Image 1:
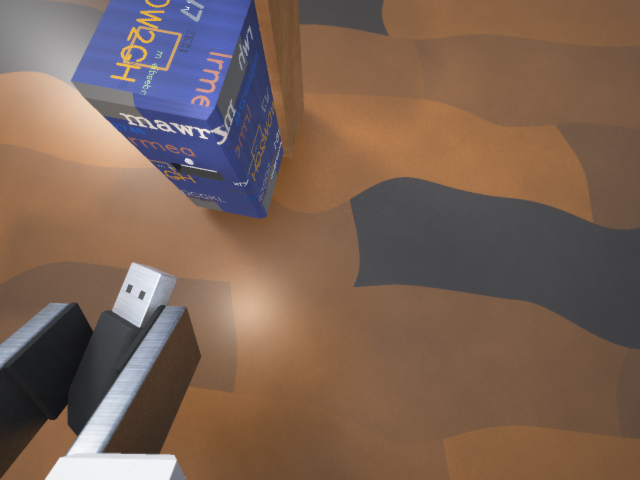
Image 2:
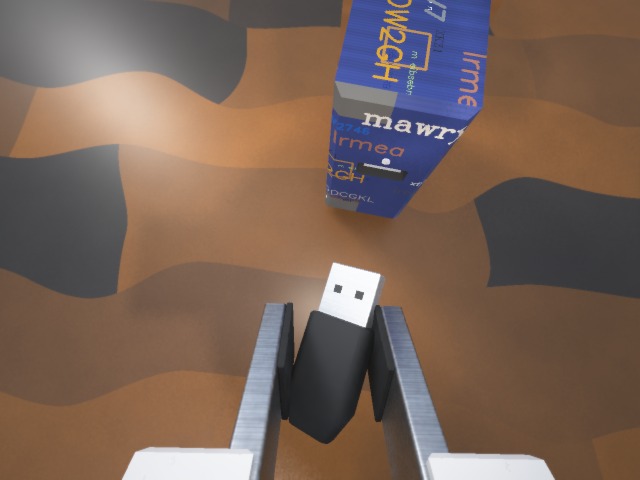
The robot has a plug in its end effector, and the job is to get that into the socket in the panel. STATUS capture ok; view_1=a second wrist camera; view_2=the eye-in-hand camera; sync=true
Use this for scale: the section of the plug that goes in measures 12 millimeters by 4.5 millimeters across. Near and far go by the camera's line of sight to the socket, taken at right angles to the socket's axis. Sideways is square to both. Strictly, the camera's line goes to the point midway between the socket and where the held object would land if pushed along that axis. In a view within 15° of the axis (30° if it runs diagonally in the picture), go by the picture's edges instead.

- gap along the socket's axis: 27 mm
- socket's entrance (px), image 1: (198, 172)
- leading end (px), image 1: (154, 269)

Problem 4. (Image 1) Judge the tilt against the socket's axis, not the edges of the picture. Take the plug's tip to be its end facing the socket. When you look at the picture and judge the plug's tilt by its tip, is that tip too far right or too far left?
The tip is too far right.

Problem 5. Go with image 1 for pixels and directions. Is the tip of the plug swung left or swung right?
It's swung right.
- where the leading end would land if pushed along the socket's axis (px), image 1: (190, 167)
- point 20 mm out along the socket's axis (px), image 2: (368, 245)

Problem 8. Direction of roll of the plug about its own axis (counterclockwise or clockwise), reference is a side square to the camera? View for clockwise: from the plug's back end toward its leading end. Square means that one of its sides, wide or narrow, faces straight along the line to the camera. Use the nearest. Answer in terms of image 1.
clockwise

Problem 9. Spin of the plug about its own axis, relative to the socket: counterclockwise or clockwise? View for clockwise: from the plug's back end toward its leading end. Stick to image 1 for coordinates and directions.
counterclockwise

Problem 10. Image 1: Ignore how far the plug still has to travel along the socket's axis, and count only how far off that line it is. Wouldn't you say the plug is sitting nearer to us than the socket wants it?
Yes
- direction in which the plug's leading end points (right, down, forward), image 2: [0.30, -0.94, 0.14]
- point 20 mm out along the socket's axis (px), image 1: (174, 245)
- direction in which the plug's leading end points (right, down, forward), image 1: [0.30, -0.94, 0.14]

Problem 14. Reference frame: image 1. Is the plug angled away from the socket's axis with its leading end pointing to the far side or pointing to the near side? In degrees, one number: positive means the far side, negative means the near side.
-7

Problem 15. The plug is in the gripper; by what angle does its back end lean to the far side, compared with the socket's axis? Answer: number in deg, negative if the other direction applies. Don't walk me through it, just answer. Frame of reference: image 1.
+7
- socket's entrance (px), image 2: (381, 172)

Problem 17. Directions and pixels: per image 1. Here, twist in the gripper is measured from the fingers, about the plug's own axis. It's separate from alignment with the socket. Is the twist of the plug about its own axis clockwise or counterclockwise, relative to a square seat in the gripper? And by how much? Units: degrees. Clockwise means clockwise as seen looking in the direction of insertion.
28° counterclockwise
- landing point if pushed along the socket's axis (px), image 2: (376, 167)
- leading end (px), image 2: (359, 269)
